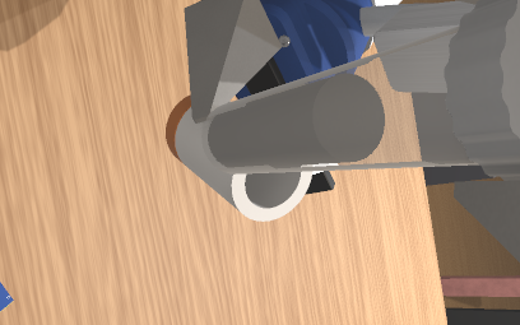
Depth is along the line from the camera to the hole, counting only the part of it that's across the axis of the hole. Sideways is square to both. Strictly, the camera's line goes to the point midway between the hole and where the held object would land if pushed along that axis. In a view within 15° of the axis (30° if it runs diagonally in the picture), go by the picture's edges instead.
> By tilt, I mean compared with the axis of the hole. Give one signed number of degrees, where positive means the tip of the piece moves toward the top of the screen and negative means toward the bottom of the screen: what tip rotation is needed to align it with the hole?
16.2
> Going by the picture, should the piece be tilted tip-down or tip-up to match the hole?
tip-up
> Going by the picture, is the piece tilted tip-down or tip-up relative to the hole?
tip-down
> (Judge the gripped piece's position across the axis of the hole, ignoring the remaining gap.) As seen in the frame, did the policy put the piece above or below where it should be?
Above
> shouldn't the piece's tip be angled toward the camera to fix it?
yes
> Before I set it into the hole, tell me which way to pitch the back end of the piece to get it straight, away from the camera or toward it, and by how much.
Away from the camera by 14.9°
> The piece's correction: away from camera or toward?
Away from the camera.
